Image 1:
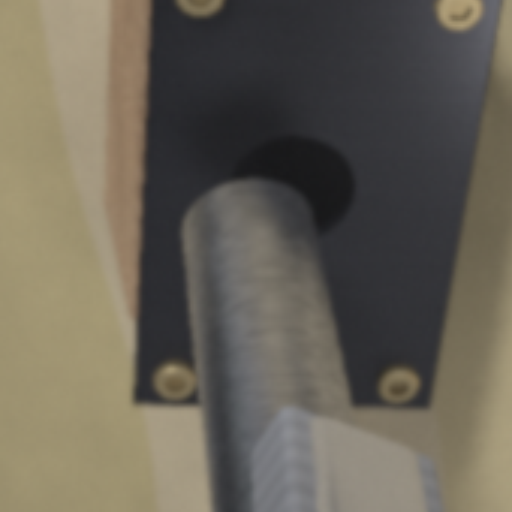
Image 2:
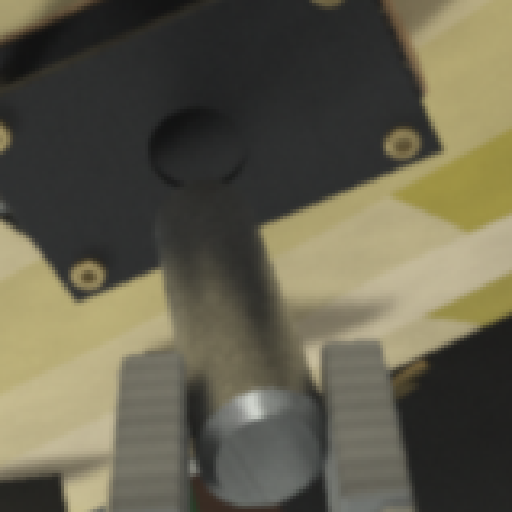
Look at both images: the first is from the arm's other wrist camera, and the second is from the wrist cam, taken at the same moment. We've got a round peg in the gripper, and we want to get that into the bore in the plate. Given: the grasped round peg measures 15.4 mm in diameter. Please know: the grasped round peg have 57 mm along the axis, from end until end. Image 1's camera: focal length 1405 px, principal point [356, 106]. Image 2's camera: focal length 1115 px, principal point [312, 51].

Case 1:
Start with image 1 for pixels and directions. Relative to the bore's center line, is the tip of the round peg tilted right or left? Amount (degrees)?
3° left
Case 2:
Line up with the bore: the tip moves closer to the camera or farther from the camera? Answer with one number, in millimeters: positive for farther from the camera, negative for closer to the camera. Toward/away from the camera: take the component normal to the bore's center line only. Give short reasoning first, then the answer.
Image 1: tip at [246, 216], bore at [292, 190]
Image 2: tip at [203, 219], bore at [197, 150]
Let g be the gap along the axis, d the offset away from image 1's camera, and s the offset to the right in image 1
s ≈ -5.8 mm
In image 1 it looks 2.3 mm out along the axis: 0.55 g + 0.84 d + 0.03 s = 2.3
In image 2 it looks 10.6 mm out along the axis: 0.54 g - 0.5 d - 0.68 s = 10.6
Solving: g = 9.4 mm, d = -3.2 mm
So: +3.2
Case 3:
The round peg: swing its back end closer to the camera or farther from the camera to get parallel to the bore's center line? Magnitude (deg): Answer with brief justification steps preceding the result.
If it were straight, the round peg would be seen about 34° from end-on
It's seen about 45° from end-on
Its back end leans 45 - 34 = 11° farther from the camera, so its tip points closer to the camera
So: 11° closer
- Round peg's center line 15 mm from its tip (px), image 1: [261, 311]
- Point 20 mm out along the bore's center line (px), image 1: [304, 286]
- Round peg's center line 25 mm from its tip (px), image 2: [226, 305]
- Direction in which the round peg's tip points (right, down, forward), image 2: [-0.21, -0.32, 0.92]
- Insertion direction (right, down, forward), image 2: [-0.09, -0.46, 0.88]
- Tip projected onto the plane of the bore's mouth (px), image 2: [203, 184]
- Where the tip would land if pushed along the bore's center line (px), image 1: [243, 174]
